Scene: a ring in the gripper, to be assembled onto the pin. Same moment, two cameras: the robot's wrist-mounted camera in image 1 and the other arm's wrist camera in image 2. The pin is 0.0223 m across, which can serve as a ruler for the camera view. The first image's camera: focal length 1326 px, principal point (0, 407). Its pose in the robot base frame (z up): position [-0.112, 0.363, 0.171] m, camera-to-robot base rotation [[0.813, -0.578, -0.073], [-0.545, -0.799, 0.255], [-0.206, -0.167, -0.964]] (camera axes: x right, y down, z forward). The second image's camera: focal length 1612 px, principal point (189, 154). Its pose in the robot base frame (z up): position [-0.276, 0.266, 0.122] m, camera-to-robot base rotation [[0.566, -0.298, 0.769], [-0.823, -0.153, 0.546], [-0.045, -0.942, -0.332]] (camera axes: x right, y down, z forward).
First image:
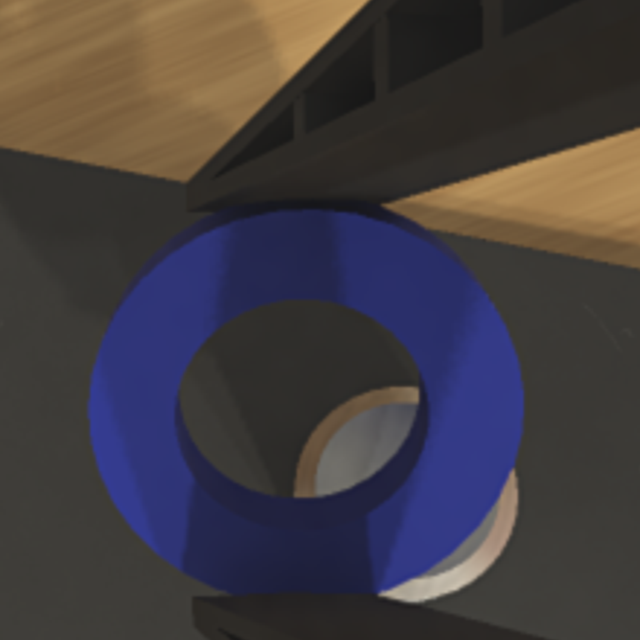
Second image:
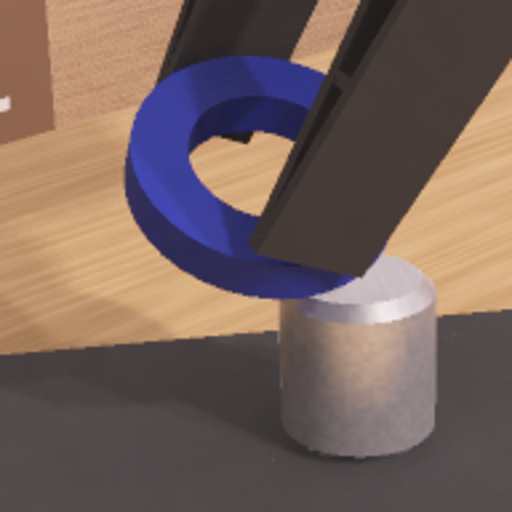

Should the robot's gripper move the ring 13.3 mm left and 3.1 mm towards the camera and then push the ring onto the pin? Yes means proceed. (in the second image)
No. That move goes the wrong way. Tilt the ring's rear end 12° left and 28° away from the camera, pivoting on its leading end. Move the ring 13.3 mm right and 3.1 mm towards the camera. Then push it straight on.
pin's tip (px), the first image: (406, 489)
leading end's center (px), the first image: (297, 390)
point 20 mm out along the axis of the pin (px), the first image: (426, 465)
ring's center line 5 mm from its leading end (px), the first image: (298, 409)
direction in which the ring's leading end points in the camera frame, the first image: [0.18, -0.35, 0.92]
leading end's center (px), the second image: (259, 190)
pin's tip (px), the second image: (356, 277)
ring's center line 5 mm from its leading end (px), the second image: (266, 167)
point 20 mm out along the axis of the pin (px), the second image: (354, 143)
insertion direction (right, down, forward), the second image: [0.05, 0.94, 0.33]
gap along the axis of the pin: 12.2 mm
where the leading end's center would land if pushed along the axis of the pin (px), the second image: (262, 269)
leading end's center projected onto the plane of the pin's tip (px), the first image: (296, 411)
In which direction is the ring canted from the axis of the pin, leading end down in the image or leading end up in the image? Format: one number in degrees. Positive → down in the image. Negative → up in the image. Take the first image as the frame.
-30
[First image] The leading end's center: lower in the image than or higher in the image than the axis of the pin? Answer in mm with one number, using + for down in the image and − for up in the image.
-8.5
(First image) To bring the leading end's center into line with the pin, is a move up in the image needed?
no
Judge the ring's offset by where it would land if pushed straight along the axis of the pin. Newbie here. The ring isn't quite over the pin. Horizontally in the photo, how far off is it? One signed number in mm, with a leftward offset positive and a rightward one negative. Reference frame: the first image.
+10.7 mm
